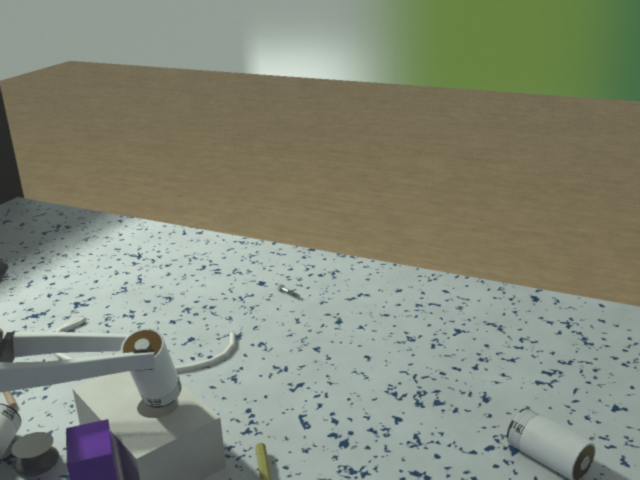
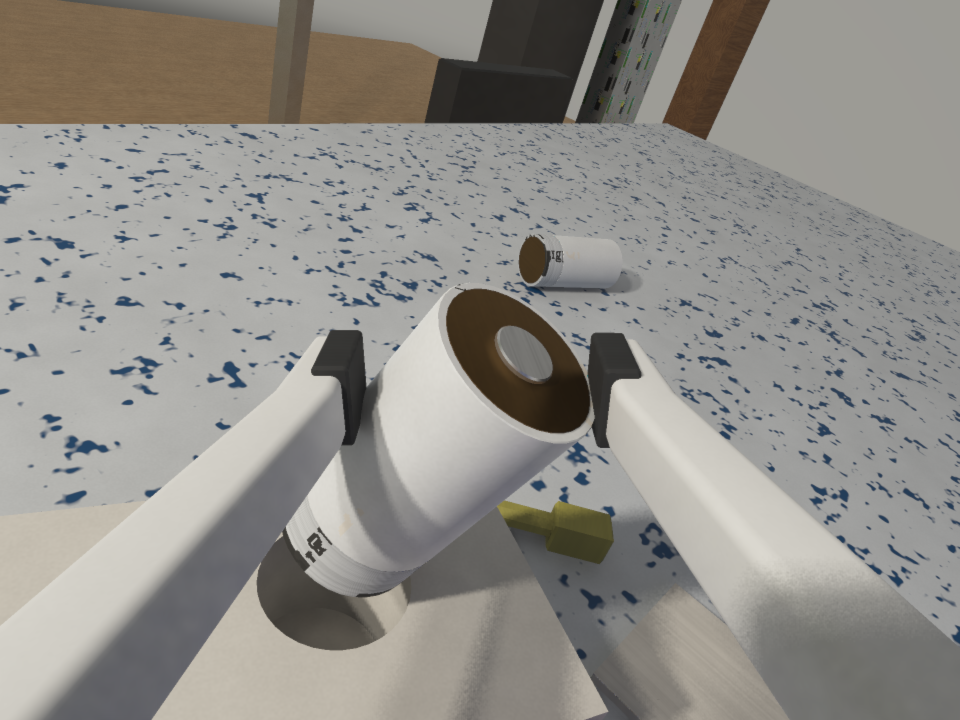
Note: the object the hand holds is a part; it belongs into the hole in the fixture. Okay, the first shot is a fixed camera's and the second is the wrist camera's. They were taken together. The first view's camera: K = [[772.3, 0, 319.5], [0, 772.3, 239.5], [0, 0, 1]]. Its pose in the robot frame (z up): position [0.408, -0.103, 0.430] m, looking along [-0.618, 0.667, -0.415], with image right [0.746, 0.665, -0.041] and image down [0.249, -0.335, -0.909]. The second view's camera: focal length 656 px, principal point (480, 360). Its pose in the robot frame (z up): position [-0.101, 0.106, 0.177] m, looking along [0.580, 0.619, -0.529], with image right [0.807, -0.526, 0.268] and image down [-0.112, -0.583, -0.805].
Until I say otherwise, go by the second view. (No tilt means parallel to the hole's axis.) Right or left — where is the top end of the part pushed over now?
It is pushed over to the right.

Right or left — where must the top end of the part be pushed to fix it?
It must be pushed to the left.

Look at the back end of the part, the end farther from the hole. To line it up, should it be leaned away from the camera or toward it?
Away

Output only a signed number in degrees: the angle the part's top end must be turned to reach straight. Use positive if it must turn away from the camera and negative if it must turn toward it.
8.5

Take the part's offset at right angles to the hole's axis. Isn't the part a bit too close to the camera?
No

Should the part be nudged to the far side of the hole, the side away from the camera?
No

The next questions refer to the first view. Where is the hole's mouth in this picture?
(158, 405)

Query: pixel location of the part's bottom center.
(161, 390)

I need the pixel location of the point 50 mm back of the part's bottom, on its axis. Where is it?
(145, 354)

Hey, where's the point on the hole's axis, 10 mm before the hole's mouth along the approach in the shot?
(156, 395)

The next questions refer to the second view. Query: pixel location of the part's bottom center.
(351, 523)

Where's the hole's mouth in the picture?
(336, 579)

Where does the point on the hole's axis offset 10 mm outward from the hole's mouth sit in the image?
(343, 550)

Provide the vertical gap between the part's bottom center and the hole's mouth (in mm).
13.8 mm

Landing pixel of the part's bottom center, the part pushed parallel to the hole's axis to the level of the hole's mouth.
(342, 564)

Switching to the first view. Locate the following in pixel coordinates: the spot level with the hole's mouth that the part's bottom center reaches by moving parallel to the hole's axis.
(163, 404)
